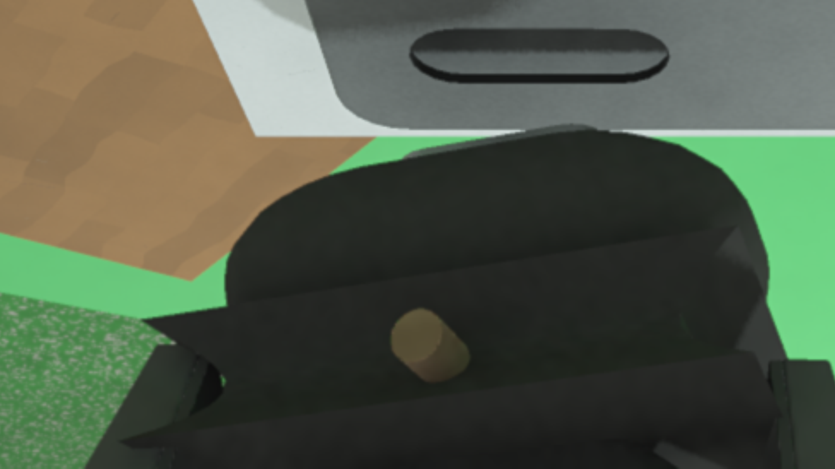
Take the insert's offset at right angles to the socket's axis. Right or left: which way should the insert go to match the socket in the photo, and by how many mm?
Right, 4 mm
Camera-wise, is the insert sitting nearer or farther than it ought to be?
farther
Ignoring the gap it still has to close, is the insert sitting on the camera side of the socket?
No
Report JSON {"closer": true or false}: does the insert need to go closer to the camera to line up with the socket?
{"closer": true}
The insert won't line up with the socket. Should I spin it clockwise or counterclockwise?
Spin it 14° clockwise.
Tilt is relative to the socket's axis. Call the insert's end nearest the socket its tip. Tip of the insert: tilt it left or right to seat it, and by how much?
Right by 3°
